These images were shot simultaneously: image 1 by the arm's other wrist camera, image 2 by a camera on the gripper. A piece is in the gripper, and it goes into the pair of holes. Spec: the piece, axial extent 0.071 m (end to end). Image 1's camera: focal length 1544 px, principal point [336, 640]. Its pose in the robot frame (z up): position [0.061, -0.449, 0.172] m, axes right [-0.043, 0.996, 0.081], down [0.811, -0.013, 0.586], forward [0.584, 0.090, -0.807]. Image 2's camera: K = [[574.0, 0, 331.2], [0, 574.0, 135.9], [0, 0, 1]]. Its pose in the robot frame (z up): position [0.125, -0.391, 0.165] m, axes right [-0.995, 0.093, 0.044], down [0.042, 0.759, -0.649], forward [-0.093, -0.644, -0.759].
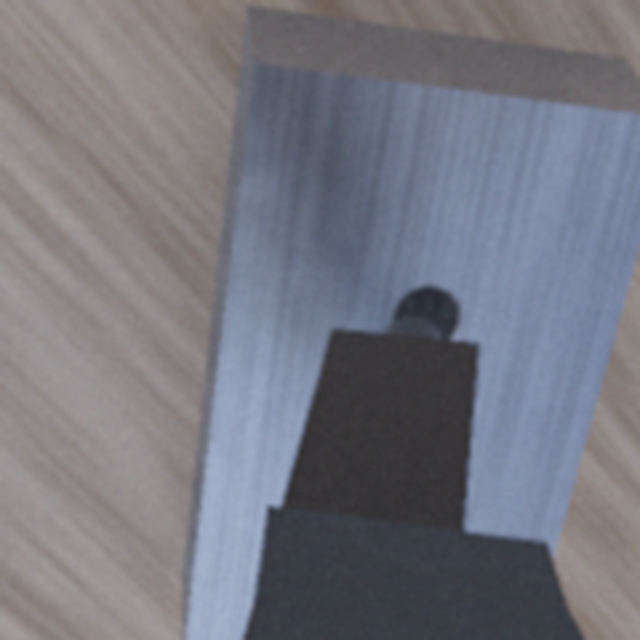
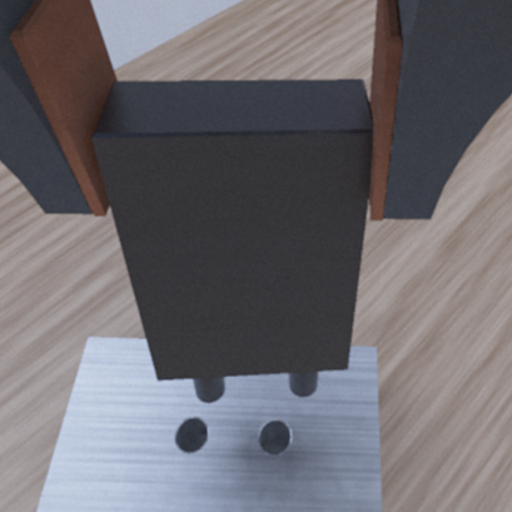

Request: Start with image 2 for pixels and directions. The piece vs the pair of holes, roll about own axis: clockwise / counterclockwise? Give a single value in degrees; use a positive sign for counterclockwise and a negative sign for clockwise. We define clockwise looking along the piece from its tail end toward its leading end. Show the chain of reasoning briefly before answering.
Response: Across its leading end, its midline runs from [196, 391] to [317, 383]
Matched to the pair of holes, that would run from [197, 385] to [317, 389]
So it's rolled about 6° counterclockwise
Answer: 6
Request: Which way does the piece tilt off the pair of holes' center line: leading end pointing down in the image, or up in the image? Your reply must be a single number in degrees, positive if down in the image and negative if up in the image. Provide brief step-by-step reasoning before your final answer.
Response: Leading end at [257, 387]
50 mm back along its center line: [246, 217]
If it were straight, that would be at [237, 272]
The difference has a component of 59.2 px up in the image
At about 6.14 px/mm, that's 59.2 / 6.14 = 9.6 mm
Its tail end leans asin(9.6 / 50) = 11° that way, so its leading end points down in the image
Answer: 11
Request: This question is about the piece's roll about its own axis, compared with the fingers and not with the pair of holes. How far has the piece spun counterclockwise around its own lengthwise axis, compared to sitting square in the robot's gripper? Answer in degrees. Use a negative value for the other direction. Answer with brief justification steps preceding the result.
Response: Across its leading end, its midline runs from [196, 391] to [317, 383]
Square in the fingers, that would run from [197, 385] to [317, 389]
So it's rolled about 6° counterclockwise
Answer: 6
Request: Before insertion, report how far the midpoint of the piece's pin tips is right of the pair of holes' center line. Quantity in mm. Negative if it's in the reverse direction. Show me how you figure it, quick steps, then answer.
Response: Leading end at [257, 387], pair of holes at [233, 435]
Gap along the axis ≈ 20.5 mm
Pushed straight in, it lands at [262, 415]
Its miss has a component of 27.0 px right
Scale that way ≈ 4.38 px/mm
Offset = 27.0 / 4.38 = 6.2 mm
Answer: 6.2
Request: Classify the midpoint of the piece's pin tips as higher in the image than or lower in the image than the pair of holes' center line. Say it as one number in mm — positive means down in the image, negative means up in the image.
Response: -4.3
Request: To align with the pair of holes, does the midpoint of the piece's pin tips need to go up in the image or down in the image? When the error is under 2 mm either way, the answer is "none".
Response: Down
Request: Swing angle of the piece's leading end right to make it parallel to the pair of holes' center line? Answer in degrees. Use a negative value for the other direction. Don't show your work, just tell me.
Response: 0
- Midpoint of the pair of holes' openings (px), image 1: [411, 399]
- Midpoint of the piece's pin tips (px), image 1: [403, 436]
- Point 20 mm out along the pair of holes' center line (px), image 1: [435, 493]
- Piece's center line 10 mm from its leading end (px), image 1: [395, 486]
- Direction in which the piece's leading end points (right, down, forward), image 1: [0.11, -0.56, 0.82]
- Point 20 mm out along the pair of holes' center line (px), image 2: [224, 410]
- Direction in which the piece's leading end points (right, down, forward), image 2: [-0.05, 0.78, 0.62]
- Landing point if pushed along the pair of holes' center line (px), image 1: [381, 344]
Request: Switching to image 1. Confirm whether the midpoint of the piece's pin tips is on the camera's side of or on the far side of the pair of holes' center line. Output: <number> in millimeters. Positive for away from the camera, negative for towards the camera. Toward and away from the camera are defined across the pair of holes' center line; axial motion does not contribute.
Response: -7.3
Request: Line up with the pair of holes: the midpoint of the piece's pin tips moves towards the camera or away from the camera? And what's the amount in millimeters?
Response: Away, 7.3 mm
